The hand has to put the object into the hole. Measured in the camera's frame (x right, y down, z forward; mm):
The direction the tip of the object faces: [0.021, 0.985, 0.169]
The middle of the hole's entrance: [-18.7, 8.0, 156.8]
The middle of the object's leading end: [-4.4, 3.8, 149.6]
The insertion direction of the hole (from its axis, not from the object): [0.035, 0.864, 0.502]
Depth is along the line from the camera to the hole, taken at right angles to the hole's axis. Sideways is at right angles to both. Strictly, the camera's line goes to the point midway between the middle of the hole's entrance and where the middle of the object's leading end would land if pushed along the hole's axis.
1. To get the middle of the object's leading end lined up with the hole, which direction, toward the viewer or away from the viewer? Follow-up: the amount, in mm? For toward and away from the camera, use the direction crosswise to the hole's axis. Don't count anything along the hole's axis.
Away, 5.6 mm
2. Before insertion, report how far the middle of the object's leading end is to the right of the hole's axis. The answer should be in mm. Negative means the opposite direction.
14.0
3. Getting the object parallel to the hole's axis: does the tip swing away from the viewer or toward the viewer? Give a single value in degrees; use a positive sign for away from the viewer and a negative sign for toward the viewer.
20.2
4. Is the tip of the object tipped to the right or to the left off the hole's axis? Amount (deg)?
Left, 2.8°
